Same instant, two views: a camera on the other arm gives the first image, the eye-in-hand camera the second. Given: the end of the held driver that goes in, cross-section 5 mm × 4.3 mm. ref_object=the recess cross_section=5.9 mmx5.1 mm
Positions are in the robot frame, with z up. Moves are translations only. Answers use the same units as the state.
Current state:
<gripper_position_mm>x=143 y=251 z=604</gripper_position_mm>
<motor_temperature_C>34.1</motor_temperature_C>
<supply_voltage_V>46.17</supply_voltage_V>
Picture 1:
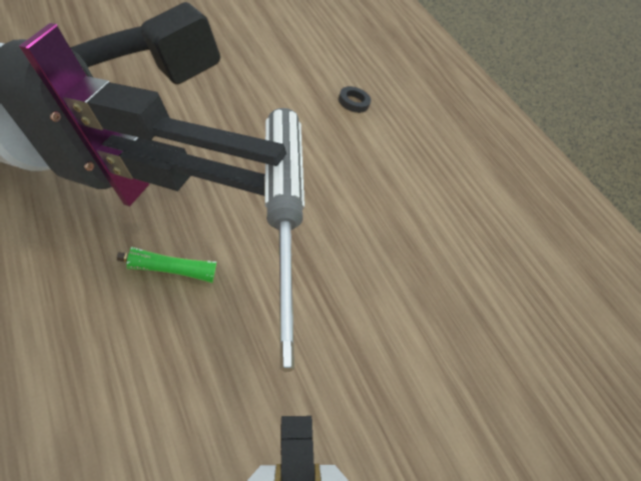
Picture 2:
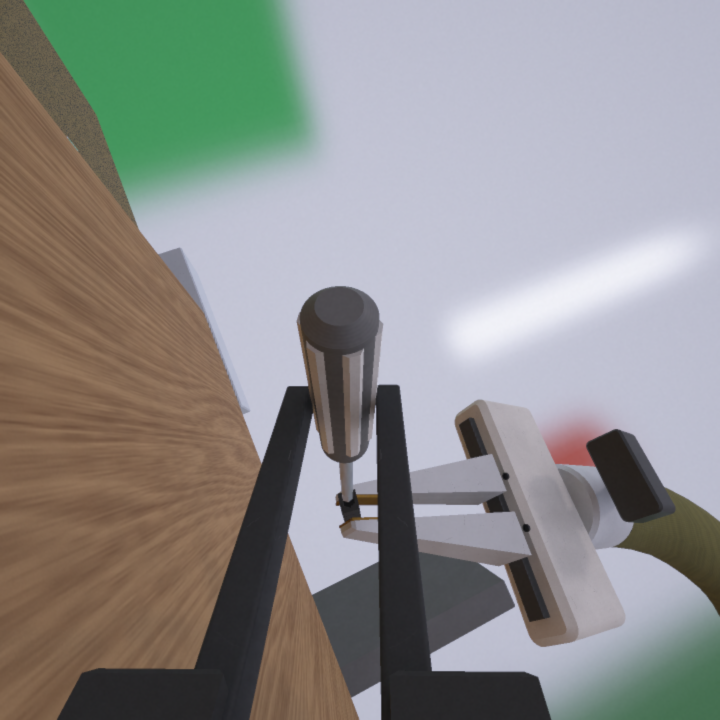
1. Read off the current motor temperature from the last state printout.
34.1 C
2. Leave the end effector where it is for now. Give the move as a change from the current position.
x=0 y=0 z=0
